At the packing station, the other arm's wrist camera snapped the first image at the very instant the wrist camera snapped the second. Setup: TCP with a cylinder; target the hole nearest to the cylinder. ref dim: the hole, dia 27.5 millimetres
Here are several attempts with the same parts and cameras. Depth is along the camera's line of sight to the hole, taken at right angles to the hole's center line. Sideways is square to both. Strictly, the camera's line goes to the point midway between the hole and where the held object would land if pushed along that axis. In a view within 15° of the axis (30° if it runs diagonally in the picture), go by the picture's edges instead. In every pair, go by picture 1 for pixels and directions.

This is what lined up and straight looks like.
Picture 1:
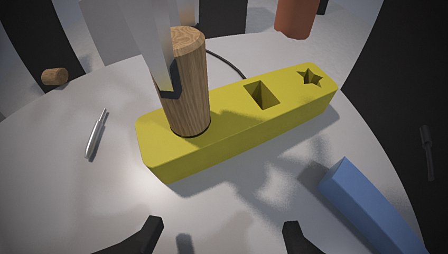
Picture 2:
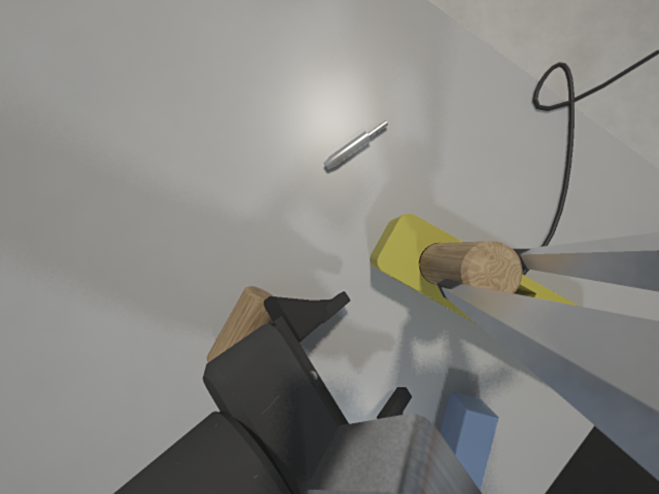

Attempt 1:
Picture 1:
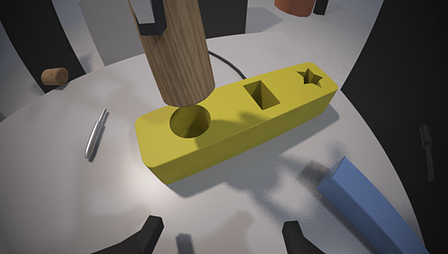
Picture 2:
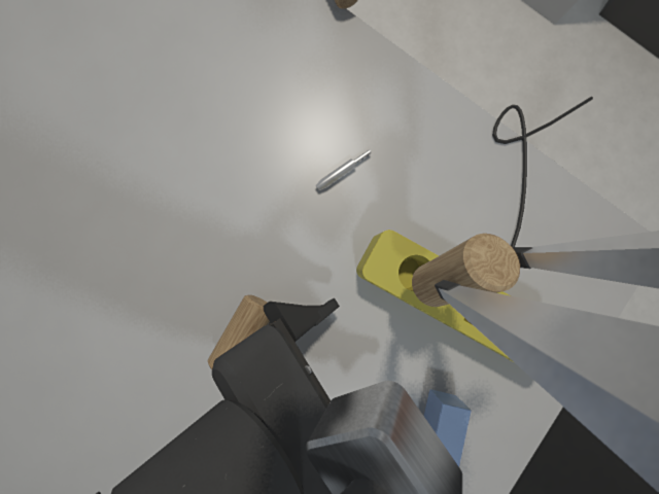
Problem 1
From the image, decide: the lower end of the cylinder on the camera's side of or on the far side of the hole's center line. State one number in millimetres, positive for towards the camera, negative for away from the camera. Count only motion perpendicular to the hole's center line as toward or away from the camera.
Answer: 6.3
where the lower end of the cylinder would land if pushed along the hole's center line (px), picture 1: (196, 126)
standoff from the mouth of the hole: 29.6 mm

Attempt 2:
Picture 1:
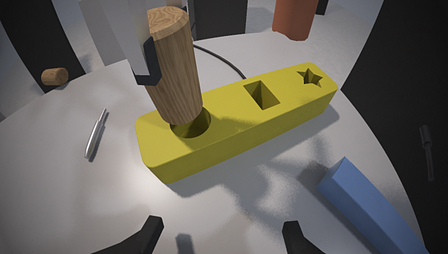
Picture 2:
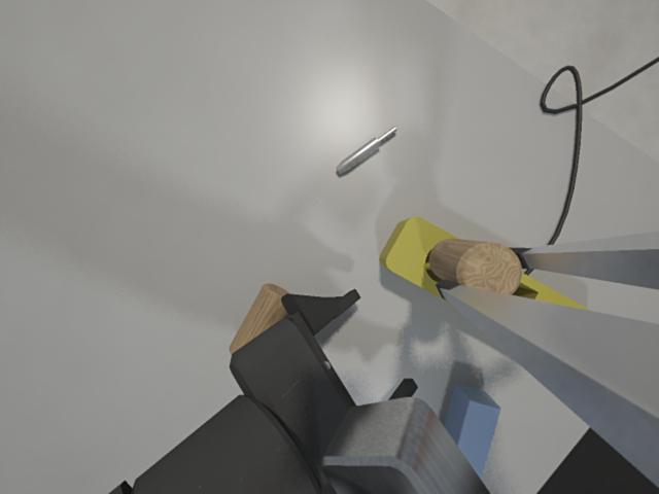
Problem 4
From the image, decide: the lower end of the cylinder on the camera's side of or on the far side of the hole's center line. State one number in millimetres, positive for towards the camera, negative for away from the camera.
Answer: -2.5
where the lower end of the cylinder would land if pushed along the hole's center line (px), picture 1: (184, 118)
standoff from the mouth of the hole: 11.5 mm

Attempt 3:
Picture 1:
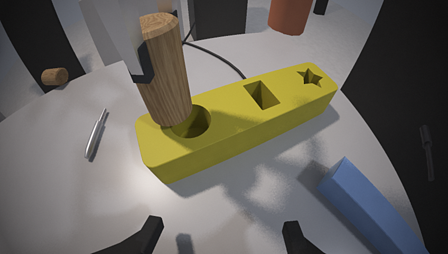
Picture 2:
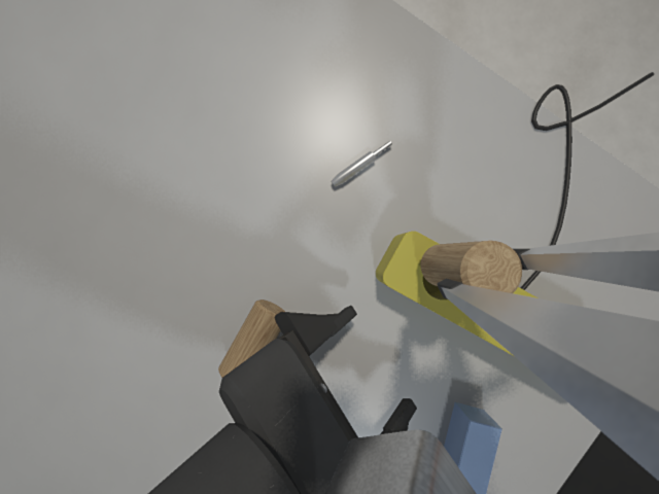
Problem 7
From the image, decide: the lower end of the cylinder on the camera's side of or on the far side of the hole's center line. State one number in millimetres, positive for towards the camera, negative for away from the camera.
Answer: -5.6
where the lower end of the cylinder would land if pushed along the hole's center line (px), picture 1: (174, 117)
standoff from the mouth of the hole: 7.6 mm
